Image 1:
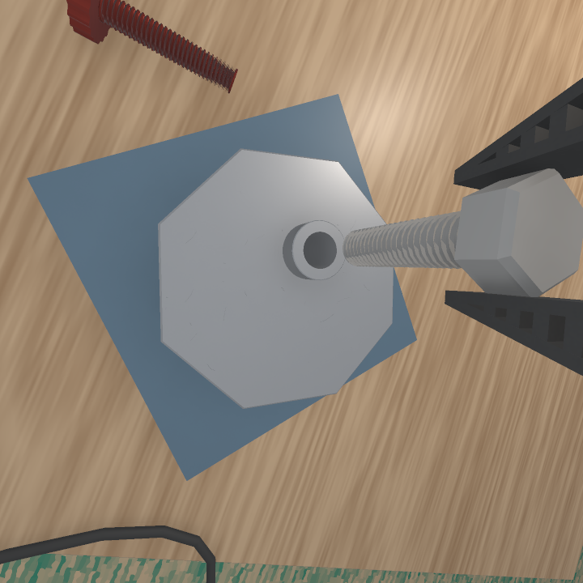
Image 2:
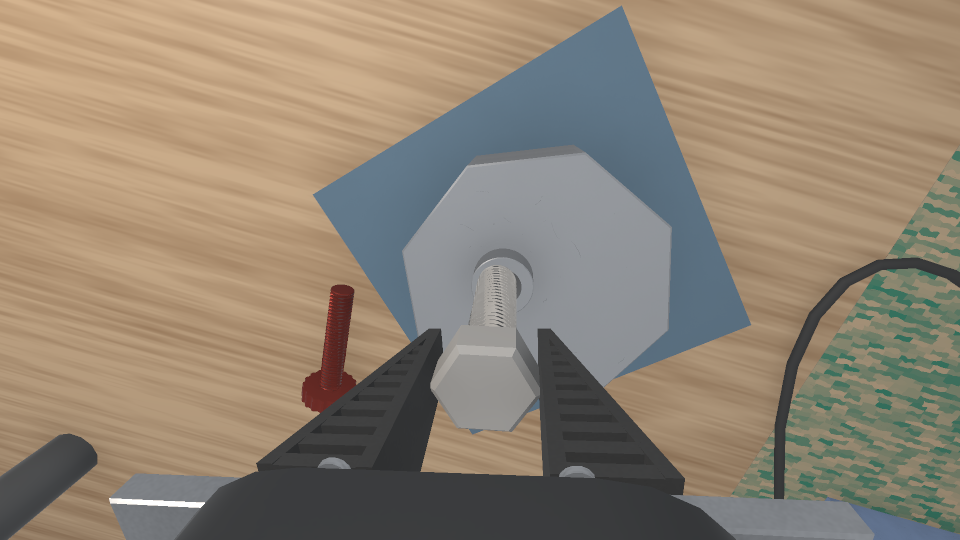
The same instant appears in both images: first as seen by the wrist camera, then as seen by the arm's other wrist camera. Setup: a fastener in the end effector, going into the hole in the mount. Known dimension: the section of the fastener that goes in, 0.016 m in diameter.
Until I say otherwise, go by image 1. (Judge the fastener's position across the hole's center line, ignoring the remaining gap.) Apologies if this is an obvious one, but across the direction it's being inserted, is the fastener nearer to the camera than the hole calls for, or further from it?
further
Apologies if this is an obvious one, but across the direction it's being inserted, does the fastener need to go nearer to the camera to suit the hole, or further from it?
nearer
